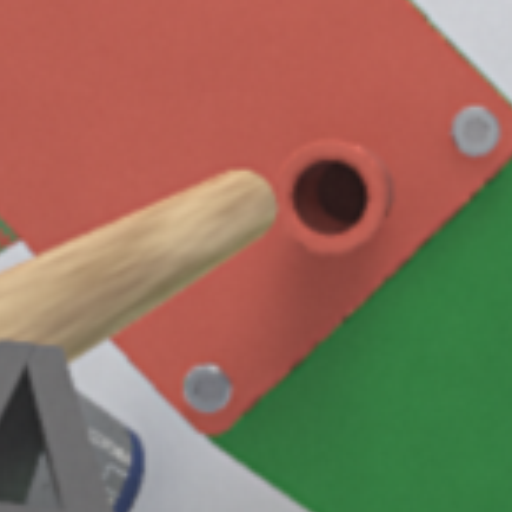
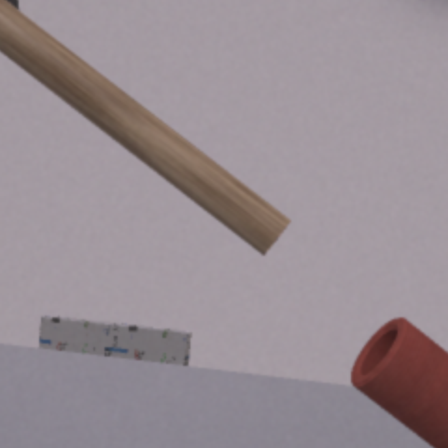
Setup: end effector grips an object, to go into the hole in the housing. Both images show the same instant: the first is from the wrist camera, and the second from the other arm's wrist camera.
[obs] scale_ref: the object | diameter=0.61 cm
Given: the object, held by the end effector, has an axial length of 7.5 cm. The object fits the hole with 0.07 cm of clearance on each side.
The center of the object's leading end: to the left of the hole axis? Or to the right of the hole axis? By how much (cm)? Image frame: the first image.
Left, 0.6 cm

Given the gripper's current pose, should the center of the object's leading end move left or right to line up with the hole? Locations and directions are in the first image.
Right

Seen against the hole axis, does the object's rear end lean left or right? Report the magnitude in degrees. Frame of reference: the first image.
Left, 8.3 degrees

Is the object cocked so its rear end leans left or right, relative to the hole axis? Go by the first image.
Left

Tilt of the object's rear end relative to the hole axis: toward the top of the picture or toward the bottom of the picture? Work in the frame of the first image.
Down

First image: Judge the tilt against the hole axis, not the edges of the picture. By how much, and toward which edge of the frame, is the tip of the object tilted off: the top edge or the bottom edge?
7.3° toward the top edge
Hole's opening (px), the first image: (329, 197)
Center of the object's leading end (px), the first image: (241, 206)
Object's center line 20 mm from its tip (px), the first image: (159, 251)
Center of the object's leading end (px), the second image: (277, 238)
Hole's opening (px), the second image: (376, 349)
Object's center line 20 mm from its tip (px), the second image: (161, 148)
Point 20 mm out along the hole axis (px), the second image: (259, 258)
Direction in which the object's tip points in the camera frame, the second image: [0.79, 0.61, -0.04]
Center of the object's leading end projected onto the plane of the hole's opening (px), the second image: (383, 322)
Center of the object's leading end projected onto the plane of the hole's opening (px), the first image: (268, 200)

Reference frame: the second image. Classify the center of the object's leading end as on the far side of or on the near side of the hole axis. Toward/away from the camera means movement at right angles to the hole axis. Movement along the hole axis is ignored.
Far side

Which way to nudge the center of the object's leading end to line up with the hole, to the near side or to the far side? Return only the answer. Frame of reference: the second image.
Near side
